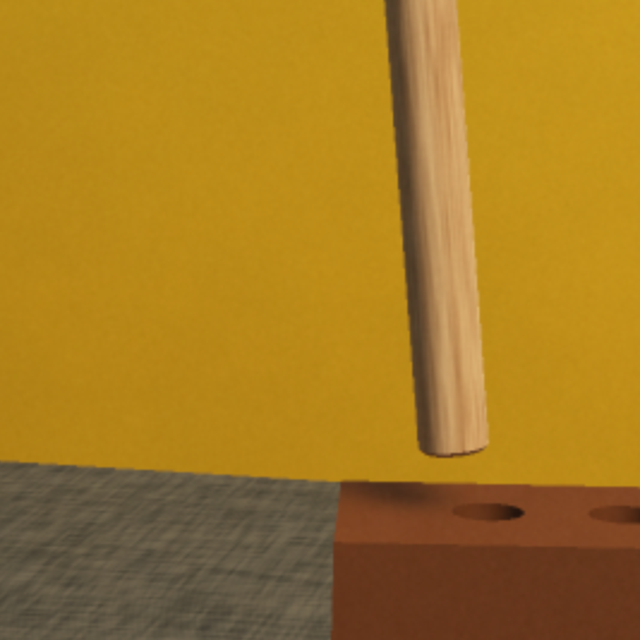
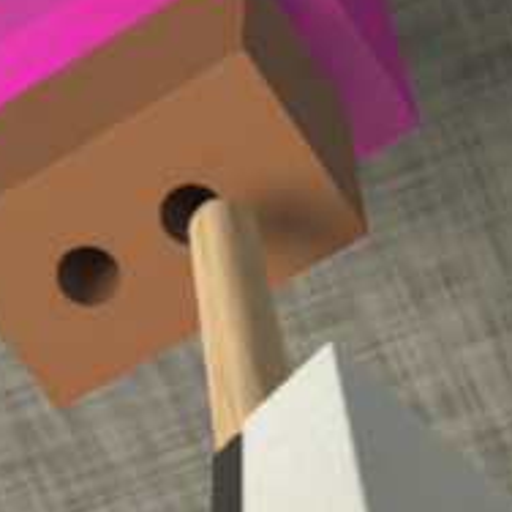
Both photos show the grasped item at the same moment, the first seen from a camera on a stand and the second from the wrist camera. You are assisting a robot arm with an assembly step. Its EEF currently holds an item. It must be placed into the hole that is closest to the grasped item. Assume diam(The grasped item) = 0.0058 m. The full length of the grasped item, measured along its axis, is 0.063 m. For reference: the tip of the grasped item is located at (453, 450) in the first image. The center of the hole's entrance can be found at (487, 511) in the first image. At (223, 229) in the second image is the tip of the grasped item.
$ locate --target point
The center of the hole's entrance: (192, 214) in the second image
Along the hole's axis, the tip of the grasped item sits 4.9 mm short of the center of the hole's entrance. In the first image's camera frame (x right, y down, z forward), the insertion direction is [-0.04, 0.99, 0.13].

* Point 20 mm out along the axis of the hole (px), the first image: (496, 270)
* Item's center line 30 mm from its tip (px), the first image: (426, 85)
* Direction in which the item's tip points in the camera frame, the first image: [0.06, 0.99, 0.14]
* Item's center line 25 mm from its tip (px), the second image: (248, 368)
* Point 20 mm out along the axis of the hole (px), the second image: (183, 330)
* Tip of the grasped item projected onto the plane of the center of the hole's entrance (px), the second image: (223, 204)
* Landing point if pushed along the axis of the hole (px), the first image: (451, 509)

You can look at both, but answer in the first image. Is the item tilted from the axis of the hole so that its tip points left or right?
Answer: Right

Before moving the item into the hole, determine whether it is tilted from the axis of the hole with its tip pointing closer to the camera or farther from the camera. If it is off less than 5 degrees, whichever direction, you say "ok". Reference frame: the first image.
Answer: ok

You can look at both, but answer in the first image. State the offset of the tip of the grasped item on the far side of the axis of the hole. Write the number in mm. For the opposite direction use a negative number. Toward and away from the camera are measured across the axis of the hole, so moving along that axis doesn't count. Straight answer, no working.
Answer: 1

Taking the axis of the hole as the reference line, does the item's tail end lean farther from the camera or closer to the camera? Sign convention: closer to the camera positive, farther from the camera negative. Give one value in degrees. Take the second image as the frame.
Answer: 4
